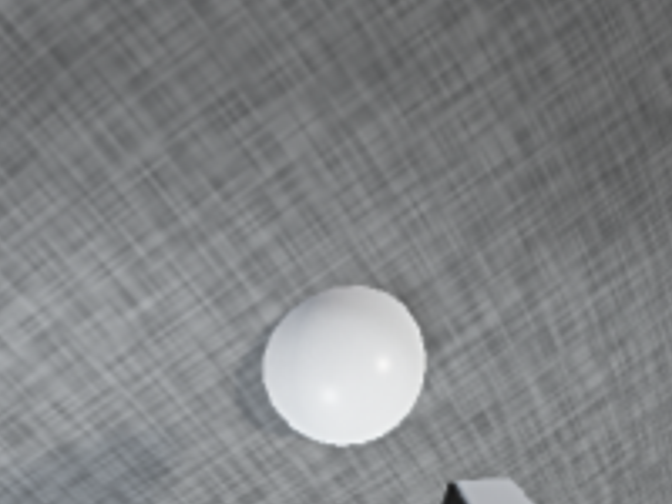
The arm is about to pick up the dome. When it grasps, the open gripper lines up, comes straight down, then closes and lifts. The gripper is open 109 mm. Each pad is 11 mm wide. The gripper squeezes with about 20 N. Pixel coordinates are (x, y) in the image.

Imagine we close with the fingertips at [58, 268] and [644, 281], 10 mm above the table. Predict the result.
The fingers miss it, and close on air.
